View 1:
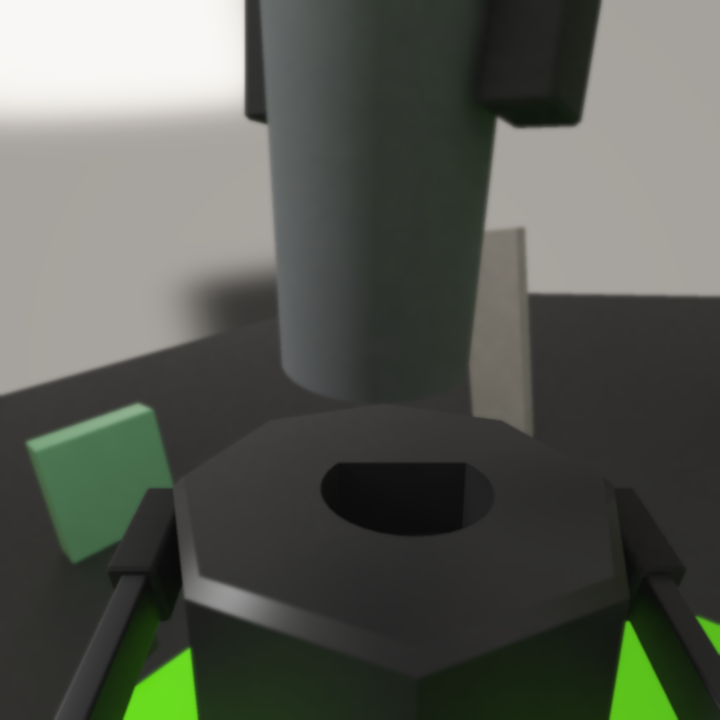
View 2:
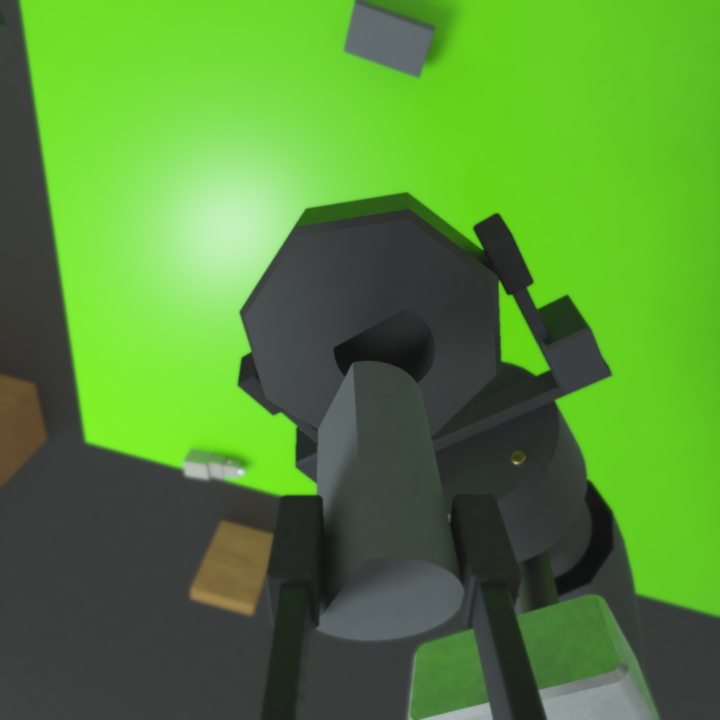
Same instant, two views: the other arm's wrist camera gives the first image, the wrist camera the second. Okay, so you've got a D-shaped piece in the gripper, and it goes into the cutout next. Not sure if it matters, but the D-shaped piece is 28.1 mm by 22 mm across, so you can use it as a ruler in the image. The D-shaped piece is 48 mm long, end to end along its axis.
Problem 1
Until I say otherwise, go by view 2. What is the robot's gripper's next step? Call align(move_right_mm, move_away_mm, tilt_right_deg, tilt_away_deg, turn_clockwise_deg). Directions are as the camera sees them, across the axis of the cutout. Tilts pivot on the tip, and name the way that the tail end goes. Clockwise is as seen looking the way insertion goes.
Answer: align(4.1, -3.5, -6, -8, 35)
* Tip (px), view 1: [374, 357]
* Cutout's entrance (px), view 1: [406, 485]
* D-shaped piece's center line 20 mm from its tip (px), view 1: [378, 223]
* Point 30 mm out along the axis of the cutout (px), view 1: [411, 304]
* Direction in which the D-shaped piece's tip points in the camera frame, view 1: [-0.01, 0.91, 0.42]
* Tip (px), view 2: [365, 406]
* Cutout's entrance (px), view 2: [384, 351]
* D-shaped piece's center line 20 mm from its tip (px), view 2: [370, 471]
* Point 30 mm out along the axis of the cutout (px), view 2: [382, 415]
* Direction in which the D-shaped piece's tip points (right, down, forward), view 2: [-0.05, -0.62, 0.79]
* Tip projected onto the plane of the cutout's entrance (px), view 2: [368, 361]
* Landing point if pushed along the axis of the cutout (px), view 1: [373, 487]
